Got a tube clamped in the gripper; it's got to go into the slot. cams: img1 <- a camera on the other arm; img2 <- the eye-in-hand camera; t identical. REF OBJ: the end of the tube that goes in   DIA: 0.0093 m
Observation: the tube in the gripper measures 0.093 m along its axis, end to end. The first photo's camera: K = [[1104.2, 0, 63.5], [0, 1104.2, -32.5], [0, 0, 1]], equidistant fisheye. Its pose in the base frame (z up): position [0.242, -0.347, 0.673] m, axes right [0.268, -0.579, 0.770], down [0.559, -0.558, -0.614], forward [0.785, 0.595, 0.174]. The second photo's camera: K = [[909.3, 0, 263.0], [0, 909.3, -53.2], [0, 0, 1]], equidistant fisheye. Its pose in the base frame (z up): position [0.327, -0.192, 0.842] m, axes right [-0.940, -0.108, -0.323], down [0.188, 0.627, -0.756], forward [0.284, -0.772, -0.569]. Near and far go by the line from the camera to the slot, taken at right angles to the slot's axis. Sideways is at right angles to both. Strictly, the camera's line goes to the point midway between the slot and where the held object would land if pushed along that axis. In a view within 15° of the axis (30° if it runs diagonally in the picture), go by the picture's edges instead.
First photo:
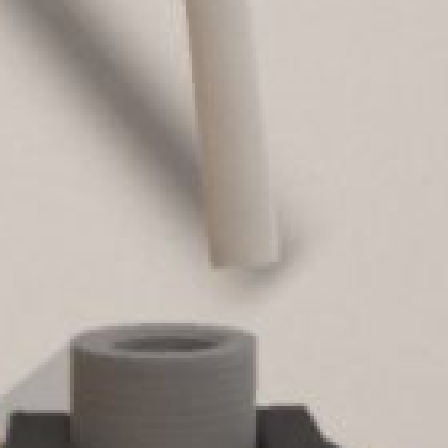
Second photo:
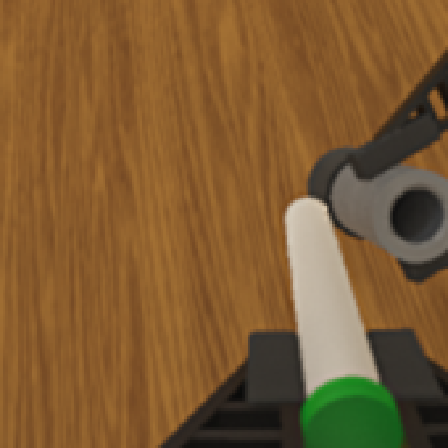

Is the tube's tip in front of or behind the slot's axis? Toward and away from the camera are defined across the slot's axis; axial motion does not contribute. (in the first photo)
behind
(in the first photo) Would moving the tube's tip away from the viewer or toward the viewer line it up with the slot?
toward
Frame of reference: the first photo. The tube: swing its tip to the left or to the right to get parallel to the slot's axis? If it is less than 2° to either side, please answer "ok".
left
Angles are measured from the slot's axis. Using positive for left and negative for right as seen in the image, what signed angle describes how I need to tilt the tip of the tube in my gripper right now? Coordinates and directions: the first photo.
5°
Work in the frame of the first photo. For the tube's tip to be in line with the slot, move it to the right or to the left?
left
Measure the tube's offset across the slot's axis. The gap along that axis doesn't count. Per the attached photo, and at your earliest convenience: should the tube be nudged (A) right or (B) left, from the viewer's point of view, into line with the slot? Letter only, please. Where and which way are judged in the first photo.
B
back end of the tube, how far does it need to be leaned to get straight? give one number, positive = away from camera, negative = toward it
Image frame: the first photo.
-10°
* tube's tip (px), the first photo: (245, 265)
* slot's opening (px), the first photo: (163, 339)
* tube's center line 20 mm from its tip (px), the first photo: (230, 118)
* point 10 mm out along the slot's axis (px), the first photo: (163, 251)
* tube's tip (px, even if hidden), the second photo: (306, 218)
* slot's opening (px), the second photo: (418, 216)
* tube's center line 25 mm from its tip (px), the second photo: (314, 254)
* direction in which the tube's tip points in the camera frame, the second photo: [-0.01, 0.02, 1.00]
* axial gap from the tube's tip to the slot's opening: 5.2 mm
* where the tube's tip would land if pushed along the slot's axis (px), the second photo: (302, 214)
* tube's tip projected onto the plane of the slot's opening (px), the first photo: (245, 303)
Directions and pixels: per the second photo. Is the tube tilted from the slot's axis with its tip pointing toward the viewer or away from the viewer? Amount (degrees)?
away, 3°
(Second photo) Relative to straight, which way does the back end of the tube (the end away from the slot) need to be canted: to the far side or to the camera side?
Far side
